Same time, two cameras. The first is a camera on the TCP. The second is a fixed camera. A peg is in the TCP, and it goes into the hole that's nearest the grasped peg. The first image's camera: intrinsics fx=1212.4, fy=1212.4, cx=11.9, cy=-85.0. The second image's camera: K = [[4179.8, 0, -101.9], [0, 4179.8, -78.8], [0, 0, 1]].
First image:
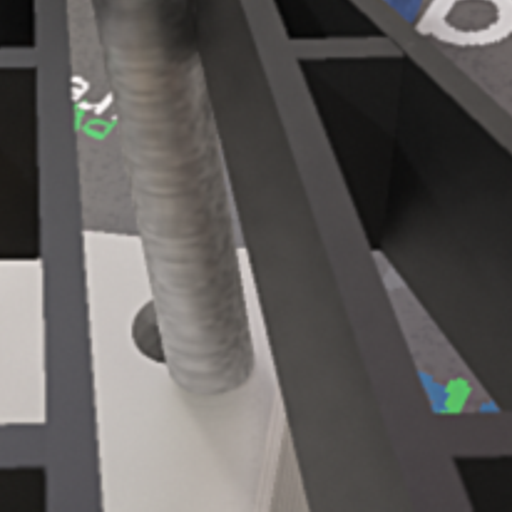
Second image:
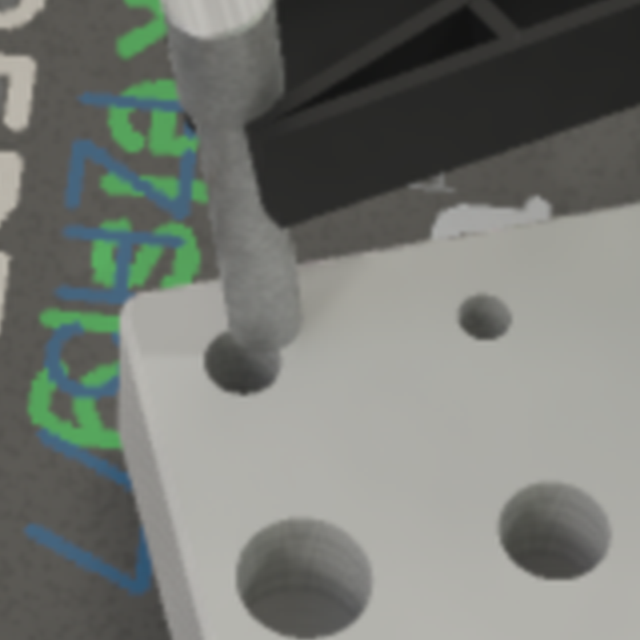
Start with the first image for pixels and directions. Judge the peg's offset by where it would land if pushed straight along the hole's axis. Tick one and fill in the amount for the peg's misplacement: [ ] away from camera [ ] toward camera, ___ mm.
Toward camera, 5 mm
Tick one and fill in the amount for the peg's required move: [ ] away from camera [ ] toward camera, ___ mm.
Away from camera, 5 mm
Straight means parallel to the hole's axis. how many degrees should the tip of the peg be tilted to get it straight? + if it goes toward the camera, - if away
-7°
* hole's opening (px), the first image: (174, 327)
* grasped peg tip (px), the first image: (210, 360)
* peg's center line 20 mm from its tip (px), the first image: (181, 206)
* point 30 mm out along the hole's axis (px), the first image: (131, 119)
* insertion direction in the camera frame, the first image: [0.20, 0.83, 0.51]
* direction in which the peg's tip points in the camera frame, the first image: [0.21, 0.89, 0.40]
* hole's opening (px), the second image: (242, 361)
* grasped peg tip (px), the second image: (265, 319)
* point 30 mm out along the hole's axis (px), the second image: (250, 223)
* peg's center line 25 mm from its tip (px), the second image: (250, 217)
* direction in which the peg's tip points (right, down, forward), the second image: [0.14, 0.55, 0.82]
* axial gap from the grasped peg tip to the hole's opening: 1 mm
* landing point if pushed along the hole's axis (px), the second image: (265, 322)
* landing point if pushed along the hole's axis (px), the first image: (211, 365)
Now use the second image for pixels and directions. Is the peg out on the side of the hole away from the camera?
Yes
